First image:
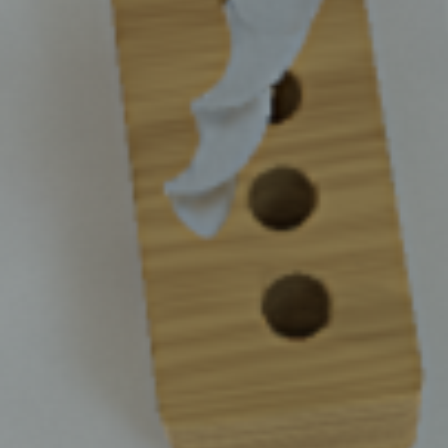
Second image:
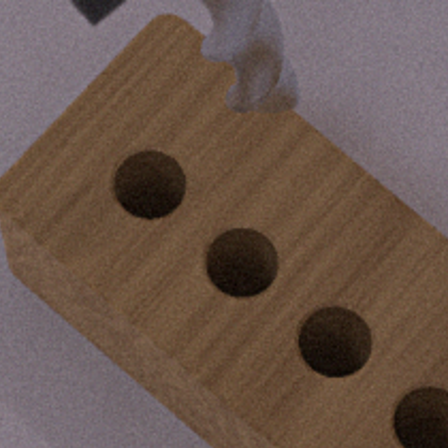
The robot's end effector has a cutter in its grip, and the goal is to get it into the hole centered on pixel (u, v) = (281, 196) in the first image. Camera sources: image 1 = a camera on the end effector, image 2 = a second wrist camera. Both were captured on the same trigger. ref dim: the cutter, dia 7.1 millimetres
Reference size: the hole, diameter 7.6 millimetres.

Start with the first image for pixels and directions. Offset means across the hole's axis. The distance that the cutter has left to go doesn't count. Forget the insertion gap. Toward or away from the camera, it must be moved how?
Away from the camera
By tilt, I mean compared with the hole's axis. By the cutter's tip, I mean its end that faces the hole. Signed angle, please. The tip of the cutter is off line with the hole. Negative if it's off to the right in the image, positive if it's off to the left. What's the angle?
13°
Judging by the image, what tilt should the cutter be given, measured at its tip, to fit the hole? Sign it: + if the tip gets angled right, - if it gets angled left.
13°
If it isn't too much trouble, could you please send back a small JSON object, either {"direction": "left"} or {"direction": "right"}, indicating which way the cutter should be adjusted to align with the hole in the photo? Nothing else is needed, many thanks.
{"direction": "right"}
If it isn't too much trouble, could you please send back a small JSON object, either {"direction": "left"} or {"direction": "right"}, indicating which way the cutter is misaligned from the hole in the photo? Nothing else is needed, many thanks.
{"direction": "left"}
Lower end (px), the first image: [192, 210]
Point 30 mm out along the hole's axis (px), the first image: [270, 68]
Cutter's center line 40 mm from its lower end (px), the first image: [267, 13]
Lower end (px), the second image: [263, 96]
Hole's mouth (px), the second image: [242, 261]
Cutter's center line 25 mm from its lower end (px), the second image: [234, 22]
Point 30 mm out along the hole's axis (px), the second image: [264, 152]
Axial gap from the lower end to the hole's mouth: 15 mm
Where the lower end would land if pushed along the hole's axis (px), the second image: [252, 154]
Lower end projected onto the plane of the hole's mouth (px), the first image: [203, 265]
